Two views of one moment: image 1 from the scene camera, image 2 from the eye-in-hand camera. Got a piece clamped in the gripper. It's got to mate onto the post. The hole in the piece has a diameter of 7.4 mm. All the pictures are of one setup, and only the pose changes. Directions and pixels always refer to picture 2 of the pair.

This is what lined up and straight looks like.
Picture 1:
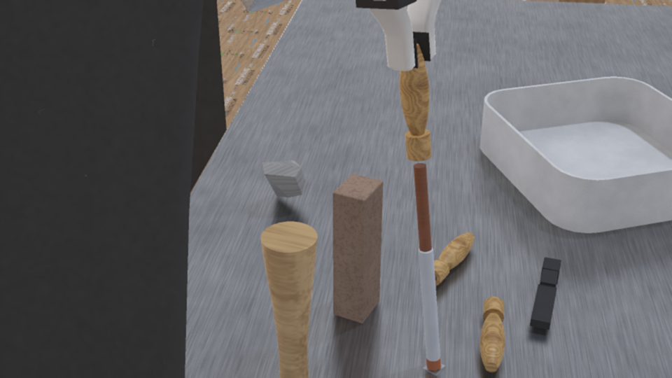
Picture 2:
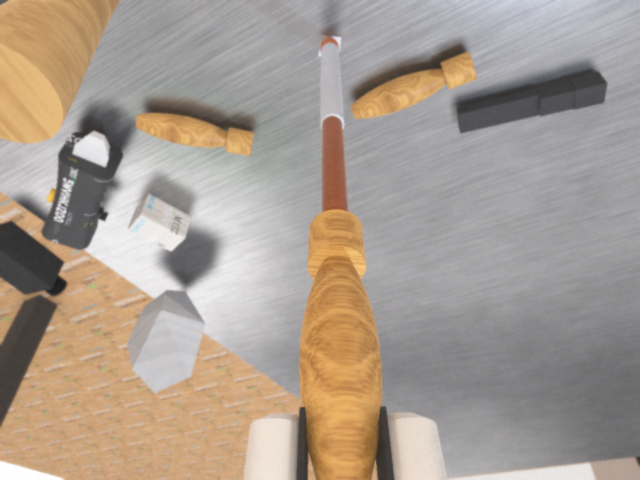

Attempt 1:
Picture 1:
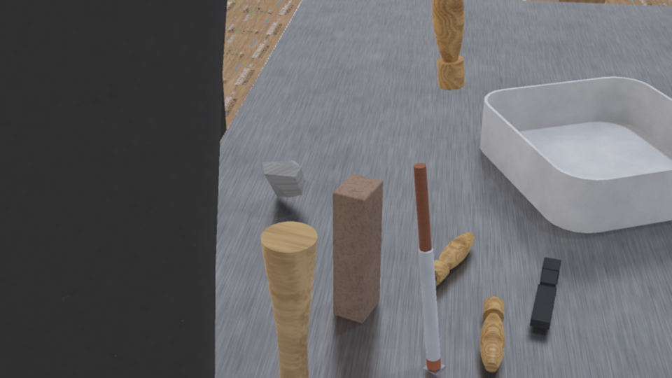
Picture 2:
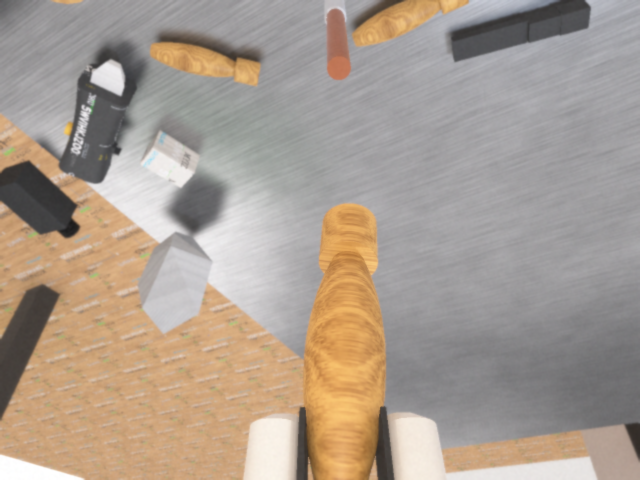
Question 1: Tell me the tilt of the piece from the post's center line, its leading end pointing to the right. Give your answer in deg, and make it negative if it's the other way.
+3.9
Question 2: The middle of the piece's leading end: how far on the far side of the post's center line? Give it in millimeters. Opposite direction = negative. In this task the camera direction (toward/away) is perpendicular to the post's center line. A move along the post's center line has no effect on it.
+21.4
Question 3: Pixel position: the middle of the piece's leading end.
[349, 223]
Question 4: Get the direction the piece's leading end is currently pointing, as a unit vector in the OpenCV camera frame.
[0.07, -0.69, 0.72]

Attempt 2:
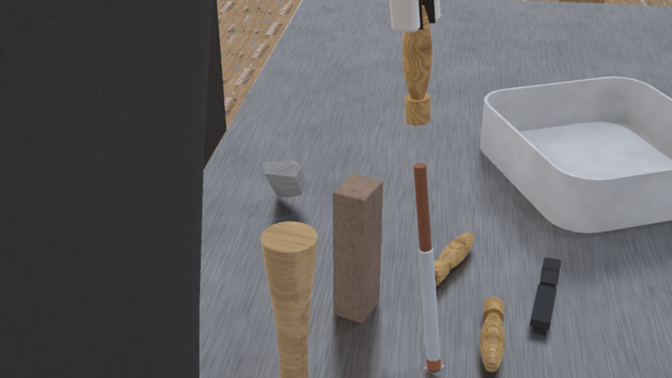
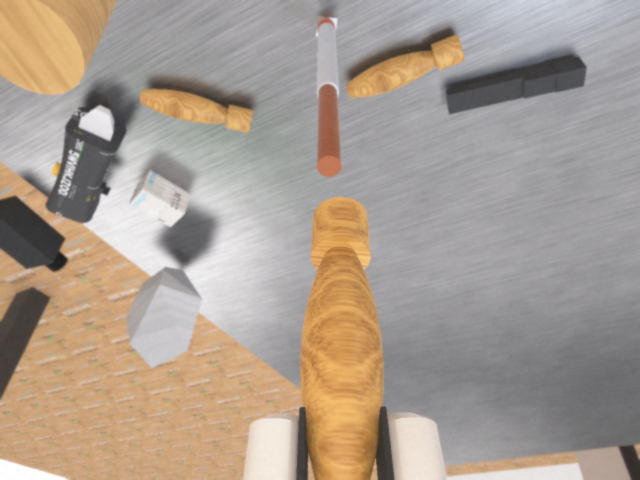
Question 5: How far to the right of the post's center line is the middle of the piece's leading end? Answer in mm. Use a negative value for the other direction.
+2.5
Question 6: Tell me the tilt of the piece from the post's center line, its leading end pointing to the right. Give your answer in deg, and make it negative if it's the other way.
+1.3
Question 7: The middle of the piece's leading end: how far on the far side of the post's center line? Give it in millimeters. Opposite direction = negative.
-0.7
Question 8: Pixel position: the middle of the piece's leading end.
[340, 217]
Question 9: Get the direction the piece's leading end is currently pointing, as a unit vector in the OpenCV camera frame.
[0.02, -0.72, 0.70]

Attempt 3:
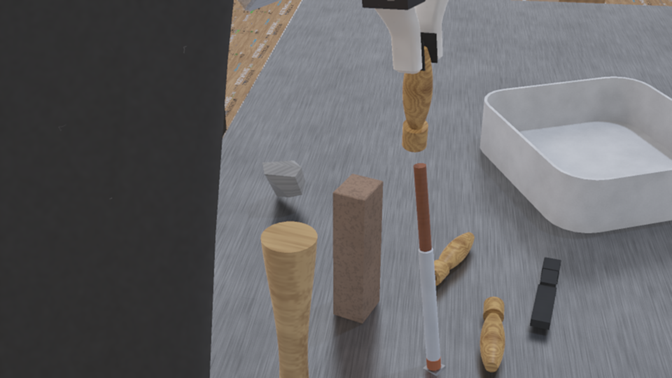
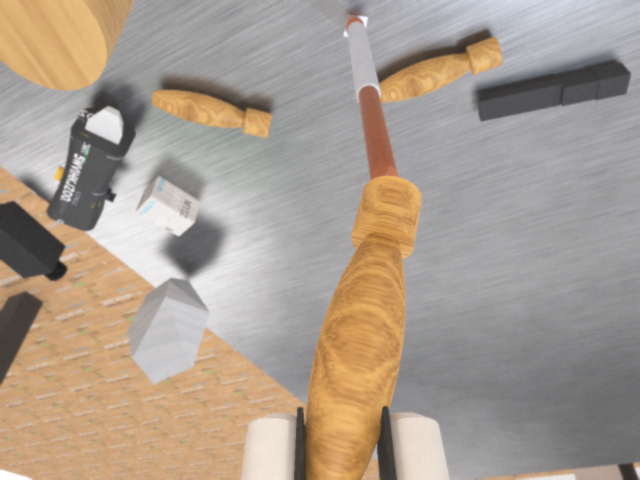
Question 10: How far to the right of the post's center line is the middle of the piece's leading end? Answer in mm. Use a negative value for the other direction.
+1.0
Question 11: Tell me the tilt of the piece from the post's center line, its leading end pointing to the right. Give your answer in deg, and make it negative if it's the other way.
+17.5
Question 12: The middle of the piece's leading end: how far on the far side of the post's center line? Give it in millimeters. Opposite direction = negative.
-2.5
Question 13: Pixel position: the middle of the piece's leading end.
[392, 195]
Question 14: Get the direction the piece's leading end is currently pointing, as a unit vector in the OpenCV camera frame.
[0.24, -0.80, 0.54]
